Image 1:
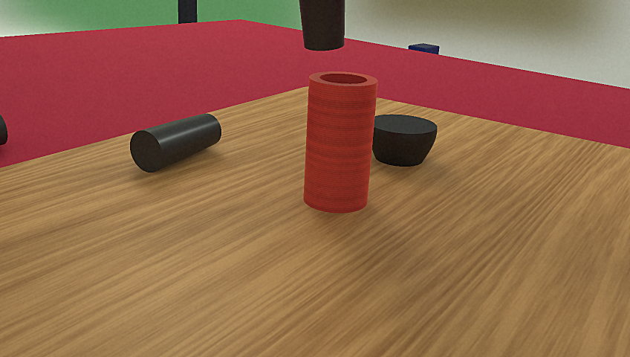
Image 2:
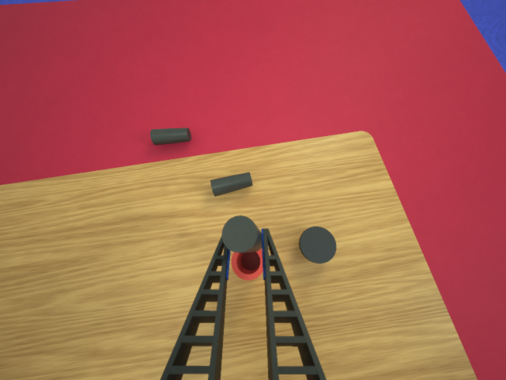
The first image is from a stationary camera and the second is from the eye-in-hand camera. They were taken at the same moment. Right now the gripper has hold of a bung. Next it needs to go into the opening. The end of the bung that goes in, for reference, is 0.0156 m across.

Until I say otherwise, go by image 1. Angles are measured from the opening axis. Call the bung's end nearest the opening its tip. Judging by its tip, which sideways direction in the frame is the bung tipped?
Right
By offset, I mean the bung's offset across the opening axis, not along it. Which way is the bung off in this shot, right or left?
It's off to the left.
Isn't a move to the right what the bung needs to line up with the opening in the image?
Yes
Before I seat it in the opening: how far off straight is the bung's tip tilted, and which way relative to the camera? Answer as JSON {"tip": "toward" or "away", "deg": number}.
{"tip": "away", "deg": 6}
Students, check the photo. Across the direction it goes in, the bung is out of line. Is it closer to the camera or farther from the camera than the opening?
Farther
